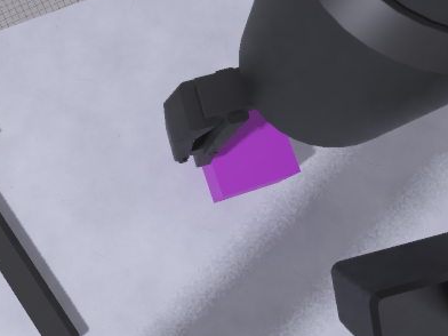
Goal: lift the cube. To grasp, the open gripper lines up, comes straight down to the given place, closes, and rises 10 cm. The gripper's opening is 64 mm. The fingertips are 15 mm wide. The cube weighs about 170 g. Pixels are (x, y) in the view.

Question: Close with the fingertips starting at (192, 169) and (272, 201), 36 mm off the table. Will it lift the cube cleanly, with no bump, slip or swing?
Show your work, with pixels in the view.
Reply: Way in: clear.
The fingers overlap it by 21 mm from their tips.
They meet a corner or a slope.
That's too steep for friction to hold.
Answer: No.
